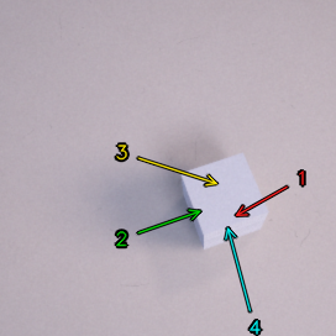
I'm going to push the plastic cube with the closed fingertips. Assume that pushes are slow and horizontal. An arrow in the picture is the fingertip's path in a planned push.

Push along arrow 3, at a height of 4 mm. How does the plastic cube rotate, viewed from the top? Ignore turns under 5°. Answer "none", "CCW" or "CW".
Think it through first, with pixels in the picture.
The push goes from [138, 158] to [216, 183].
In the picture, it goes mostly right.
The center of mass is at [222, 202]. Projected to the push's height, it's at [221, 208].
The push's line passes above the center of mass.
Pushing right, above the center of mass, turns it clockwise.
Answer: CW
